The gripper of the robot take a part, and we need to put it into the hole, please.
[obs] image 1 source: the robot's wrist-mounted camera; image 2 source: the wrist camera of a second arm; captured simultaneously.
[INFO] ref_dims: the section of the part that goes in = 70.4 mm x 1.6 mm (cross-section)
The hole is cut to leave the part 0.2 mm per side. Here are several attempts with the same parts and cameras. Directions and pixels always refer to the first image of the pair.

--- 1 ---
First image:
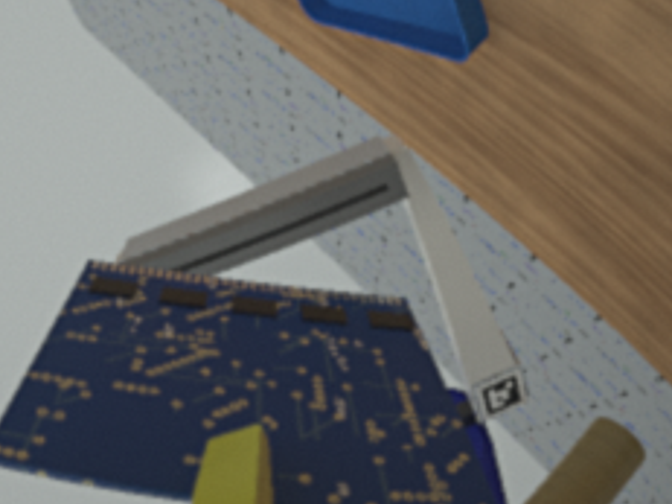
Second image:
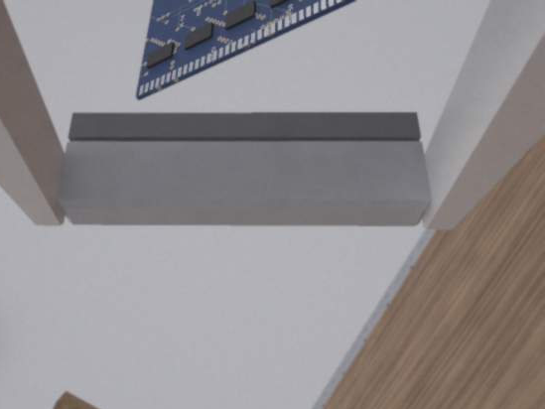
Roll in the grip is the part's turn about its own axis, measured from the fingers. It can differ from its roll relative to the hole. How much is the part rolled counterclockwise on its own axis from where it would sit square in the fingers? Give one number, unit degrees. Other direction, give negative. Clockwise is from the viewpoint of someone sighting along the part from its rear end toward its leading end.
-31.1
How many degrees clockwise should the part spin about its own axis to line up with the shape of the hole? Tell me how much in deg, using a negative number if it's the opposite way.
-31.0
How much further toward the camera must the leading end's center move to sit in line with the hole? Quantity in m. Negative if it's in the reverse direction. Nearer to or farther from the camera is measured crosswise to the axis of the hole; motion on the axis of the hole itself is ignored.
-0.0023
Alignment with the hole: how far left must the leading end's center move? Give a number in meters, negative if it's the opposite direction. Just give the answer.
-0.0025
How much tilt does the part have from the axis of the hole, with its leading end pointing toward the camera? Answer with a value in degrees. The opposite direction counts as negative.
-3.4
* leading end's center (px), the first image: (248, 283)
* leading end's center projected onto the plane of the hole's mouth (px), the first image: (248, 231)
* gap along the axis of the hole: 0.0270 m

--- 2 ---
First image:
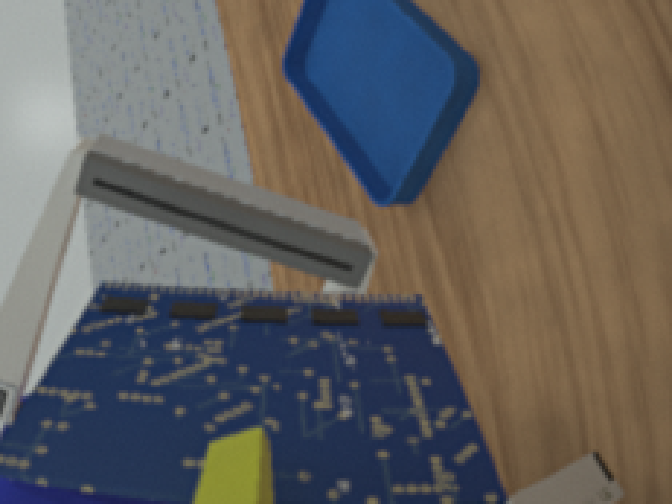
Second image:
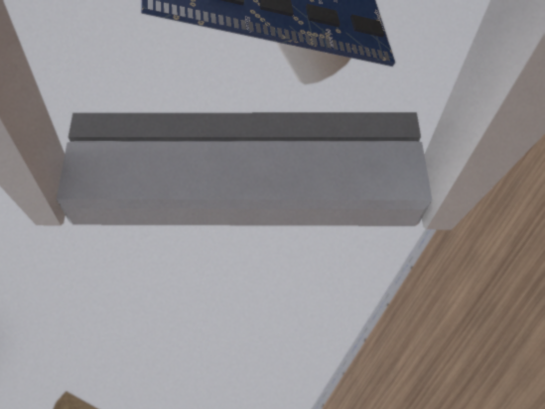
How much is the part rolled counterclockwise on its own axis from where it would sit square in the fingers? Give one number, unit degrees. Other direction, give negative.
-25.0
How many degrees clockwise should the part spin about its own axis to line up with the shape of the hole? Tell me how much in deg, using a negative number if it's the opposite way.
19.2
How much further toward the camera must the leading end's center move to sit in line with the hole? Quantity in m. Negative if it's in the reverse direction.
0.0041
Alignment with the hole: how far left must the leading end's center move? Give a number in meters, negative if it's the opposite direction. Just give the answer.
0.0075
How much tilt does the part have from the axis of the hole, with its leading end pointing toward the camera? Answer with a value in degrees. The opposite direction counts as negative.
-4.9
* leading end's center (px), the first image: (261, 293)
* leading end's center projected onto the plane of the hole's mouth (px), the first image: (256, 240)
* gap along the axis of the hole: 0.0275 m

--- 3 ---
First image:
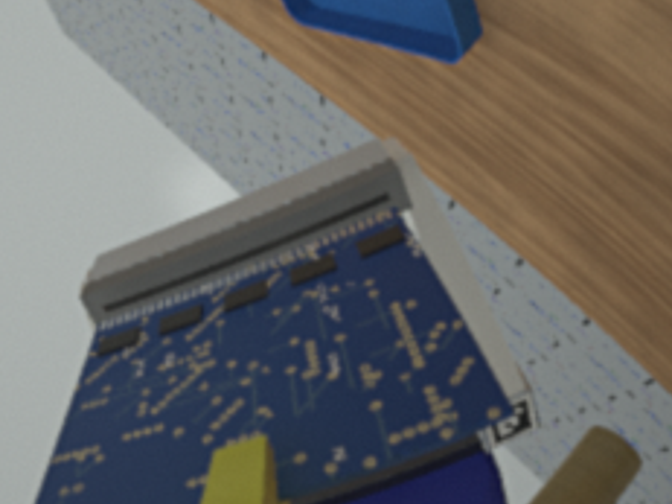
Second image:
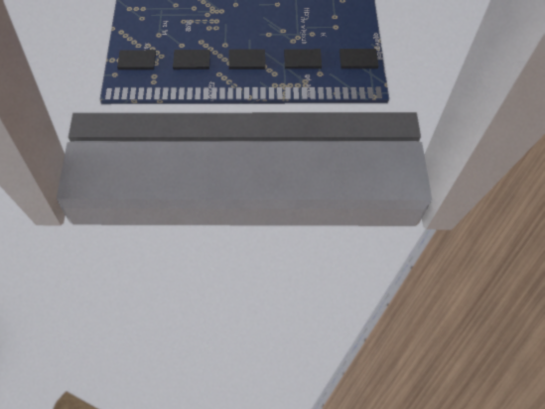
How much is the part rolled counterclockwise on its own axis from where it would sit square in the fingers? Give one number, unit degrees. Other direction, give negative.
0.0
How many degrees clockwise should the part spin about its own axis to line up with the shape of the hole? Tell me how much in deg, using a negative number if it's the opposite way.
0.0
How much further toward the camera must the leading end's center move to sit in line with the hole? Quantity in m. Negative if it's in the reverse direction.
0.0000
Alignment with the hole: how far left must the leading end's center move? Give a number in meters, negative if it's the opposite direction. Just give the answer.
0.0000
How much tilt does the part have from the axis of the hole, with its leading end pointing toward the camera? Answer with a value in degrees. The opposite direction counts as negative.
0.0
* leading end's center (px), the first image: (243, 272)
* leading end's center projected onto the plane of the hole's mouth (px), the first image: (242, 257)
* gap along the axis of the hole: 0.0074 m

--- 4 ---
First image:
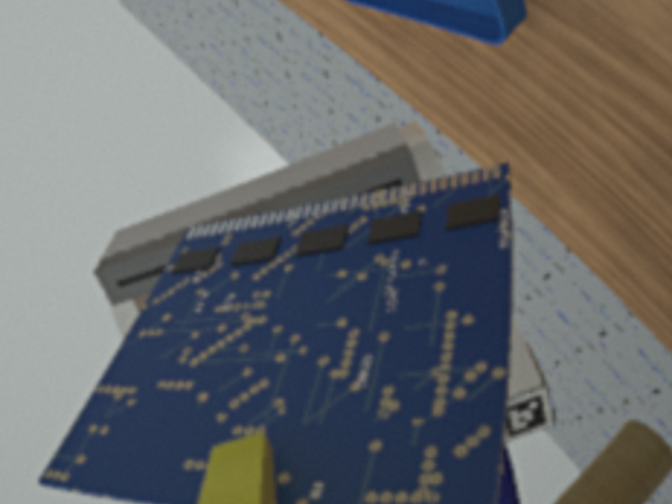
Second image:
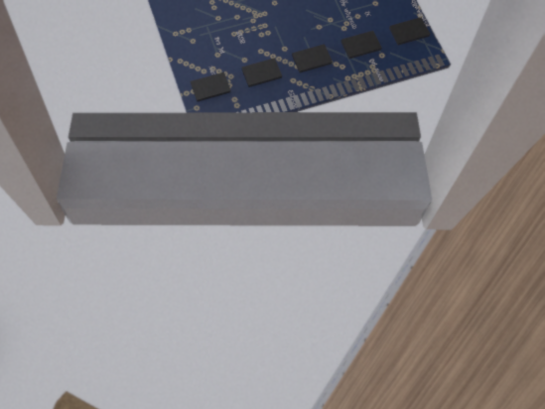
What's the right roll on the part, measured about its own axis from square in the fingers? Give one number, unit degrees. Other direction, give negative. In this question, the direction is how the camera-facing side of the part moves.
1.5
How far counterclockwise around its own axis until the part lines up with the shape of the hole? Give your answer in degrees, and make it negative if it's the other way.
0.0
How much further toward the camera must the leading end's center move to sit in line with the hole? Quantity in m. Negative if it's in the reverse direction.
-0.0143
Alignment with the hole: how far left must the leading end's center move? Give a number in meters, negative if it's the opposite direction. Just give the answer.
0.0172
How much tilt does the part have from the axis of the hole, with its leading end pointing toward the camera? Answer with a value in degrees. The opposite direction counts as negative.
15.6
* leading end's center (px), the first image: (334, 202)
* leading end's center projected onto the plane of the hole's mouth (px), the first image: (330, 177)
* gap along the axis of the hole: 0.0134 m

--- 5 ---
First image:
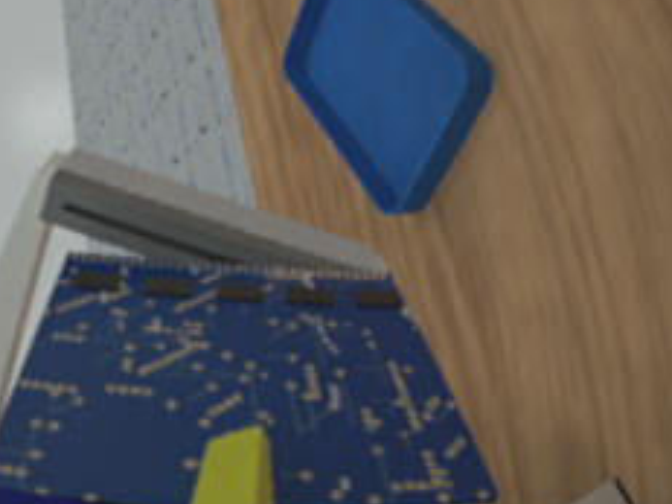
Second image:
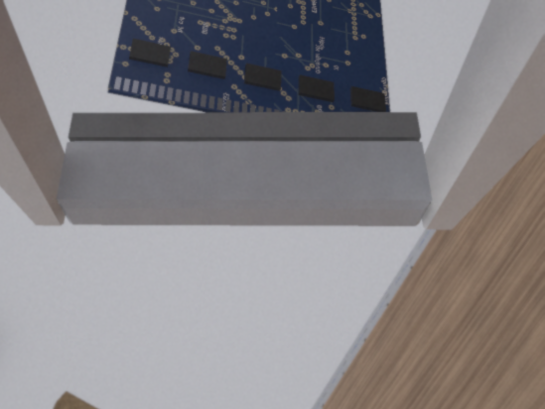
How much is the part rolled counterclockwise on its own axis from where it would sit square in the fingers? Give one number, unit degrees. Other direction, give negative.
-29.3
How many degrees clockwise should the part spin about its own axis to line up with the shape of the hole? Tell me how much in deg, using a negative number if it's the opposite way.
14.7
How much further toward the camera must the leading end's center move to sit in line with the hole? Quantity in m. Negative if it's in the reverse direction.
0.0011
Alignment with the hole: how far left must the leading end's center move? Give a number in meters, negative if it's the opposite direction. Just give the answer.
0.0029
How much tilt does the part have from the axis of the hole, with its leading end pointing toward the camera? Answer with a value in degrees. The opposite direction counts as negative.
1.1
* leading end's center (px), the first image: (232, 267)
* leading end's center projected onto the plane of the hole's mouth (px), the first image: (232, 263)
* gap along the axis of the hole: 0.0016 m

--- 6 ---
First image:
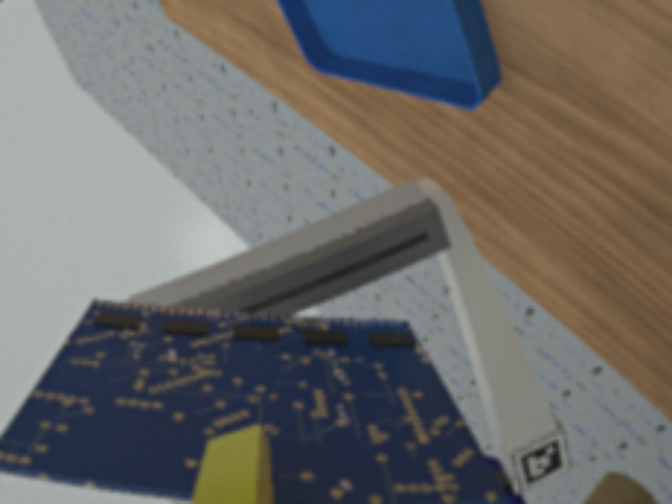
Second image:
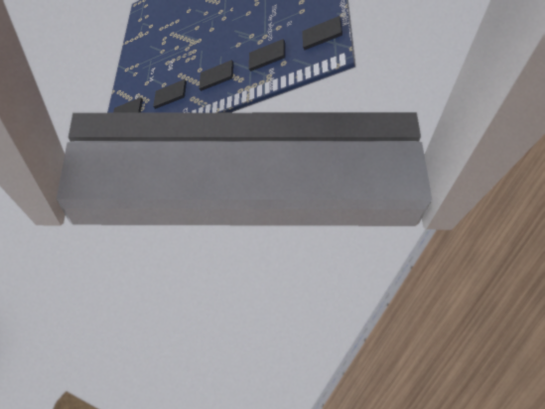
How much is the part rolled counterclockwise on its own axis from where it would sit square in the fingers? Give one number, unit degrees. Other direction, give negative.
-27.6
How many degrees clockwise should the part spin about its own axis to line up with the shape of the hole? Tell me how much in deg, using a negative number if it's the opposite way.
-27.4
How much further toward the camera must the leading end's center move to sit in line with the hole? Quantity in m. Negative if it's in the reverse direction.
0.0022
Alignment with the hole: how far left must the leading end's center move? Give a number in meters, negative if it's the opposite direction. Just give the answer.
-0.0069
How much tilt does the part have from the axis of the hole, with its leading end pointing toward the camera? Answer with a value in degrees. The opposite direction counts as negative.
-5.4
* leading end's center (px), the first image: (251, 315)
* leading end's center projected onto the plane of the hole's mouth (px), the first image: (250, 310)
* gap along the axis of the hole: 0.0028 m
